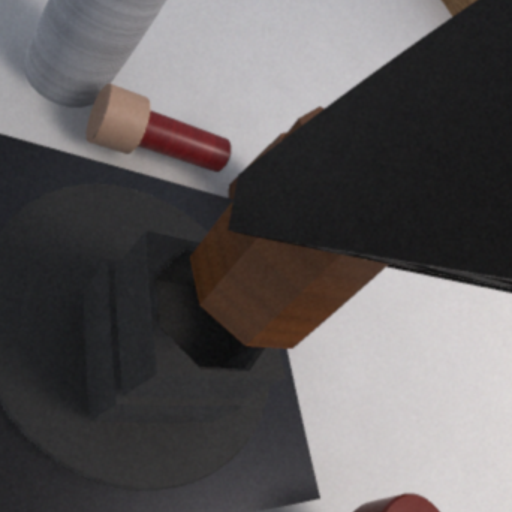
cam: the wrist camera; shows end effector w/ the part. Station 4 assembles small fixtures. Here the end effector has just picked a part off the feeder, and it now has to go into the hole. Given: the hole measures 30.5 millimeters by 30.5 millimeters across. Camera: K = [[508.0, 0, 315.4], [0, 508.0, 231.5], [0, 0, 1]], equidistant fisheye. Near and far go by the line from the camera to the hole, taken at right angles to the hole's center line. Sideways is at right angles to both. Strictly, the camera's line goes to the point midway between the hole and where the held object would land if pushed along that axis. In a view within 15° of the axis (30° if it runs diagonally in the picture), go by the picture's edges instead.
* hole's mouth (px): (215, 306)
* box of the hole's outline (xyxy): [158, 249, 267, 367]
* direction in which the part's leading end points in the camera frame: [-0.60, 0.63, 0.50]
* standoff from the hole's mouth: 13 mm
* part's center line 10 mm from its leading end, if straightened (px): (279, 269)
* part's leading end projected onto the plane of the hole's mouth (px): (221, 312)
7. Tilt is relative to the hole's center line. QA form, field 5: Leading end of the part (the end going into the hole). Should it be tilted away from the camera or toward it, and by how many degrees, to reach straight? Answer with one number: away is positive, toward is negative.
4.4°
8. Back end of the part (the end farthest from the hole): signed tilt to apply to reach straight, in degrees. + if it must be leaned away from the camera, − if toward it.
-4.4°
